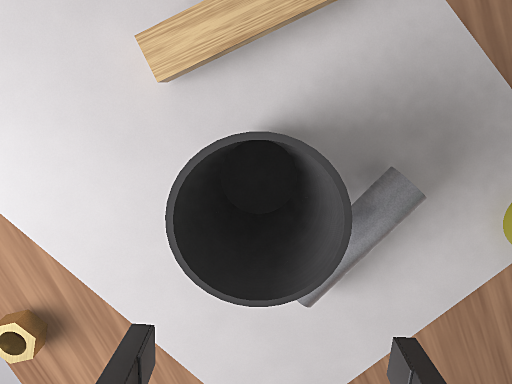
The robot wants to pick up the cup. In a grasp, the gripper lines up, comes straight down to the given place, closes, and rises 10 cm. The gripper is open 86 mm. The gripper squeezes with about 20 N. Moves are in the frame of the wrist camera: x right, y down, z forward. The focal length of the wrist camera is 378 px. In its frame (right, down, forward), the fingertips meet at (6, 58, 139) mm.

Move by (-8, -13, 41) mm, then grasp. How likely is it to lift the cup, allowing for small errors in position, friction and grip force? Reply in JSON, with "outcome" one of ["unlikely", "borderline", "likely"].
{"outcome": "borderline"}
